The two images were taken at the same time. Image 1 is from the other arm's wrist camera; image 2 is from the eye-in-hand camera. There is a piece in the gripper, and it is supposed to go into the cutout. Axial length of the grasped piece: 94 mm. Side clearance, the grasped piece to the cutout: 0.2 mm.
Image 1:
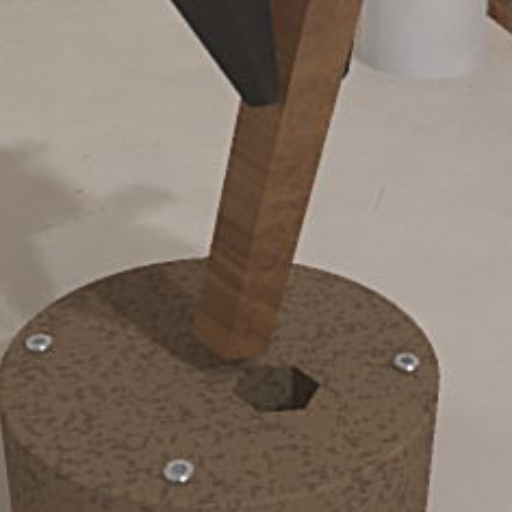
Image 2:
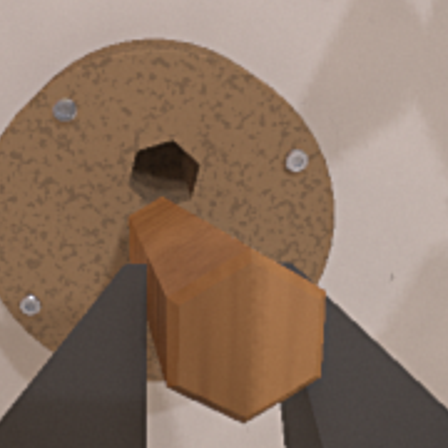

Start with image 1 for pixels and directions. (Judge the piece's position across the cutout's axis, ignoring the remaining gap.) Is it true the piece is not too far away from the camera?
No
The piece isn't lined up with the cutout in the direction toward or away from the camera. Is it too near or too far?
Too far
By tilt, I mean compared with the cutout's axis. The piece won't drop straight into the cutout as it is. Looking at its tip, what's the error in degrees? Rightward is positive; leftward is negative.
-10.0°
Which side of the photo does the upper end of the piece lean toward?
The right.
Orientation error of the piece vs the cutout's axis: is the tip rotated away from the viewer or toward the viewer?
away
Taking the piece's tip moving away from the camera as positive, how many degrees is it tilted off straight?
12.8°
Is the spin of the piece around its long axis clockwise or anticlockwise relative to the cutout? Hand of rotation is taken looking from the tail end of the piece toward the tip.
anticlockwise
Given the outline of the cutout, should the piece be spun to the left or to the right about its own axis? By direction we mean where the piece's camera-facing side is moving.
left
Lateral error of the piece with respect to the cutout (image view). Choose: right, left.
Left
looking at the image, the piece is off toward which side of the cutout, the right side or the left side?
the left side
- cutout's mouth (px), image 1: (276, 387)
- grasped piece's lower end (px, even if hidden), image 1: (234, 332)
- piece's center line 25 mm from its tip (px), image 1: (253, 249)
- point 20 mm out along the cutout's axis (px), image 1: (277, 310)
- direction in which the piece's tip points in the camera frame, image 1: [-0.22, 0.75, 0.62]
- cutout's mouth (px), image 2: (164, 175)
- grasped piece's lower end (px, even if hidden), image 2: (161, 234)
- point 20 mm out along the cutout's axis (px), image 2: (168, 201)
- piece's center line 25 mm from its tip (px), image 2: (172, 248)
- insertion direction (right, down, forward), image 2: [-0.02, -0.29, 0.96]
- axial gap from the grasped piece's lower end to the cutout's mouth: 9 mm
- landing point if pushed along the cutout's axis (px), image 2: (160, 221)
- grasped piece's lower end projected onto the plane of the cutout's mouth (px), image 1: (234, 365)
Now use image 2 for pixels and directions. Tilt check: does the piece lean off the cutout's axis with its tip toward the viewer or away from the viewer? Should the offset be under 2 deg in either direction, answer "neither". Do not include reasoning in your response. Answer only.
away
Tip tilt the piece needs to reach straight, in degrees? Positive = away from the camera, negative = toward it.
-15.4°
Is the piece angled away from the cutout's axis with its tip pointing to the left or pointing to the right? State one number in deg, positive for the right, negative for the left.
-5.2
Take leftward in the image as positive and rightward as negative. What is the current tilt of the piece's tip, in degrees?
5.2°
